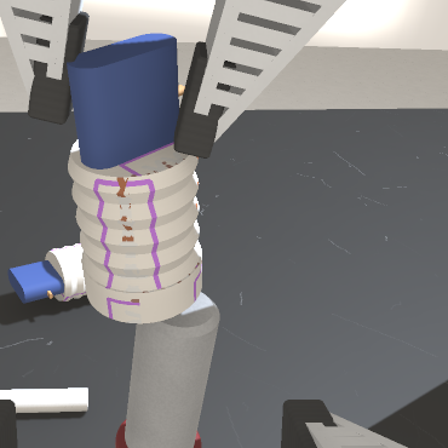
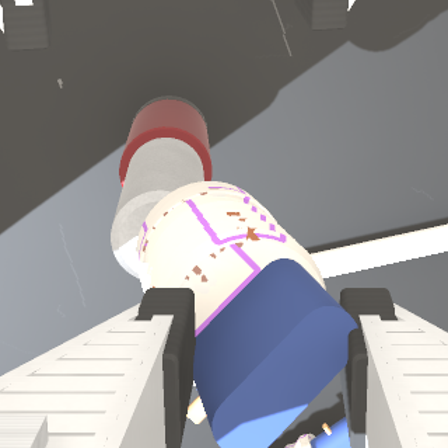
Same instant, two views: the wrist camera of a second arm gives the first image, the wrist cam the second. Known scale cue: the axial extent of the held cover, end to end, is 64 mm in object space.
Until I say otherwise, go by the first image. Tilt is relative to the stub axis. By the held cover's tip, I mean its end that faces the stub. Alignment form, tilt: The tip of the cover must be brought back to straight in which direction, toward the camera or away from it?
The tip must be brought back 5° toward the camera.
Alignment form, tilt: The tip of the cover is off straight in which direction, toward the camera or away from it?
The tip is off straight by 5° away from the camera.
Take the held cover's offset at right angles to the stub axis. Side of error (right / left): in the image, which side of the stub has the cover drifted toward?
Left
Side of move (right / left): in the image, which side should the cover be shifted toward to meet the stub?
Right
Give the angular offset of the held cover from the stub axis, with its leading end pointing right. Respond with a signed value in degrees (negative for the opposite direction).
9
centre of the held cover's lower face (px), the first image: [144, 284]
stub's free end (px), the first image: [180, 305]
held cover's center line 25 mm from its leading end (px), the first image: [137, 207]
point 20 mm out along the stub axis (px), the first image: [189, 245]
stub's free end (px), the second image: [160, 240]
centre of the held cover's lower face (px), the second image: [206, 249]
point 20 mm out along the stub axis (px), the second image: [156, 276]
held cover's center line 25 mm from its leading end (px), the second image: [229, 286]
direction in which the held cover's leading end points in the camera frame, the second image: [-0.28, -0.11, 0.95]
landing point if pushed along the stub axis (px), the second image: [205, 240]
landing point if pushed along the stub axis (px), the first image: [142, 299]
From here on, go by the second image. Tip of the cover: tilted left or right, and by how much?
Left by 9°
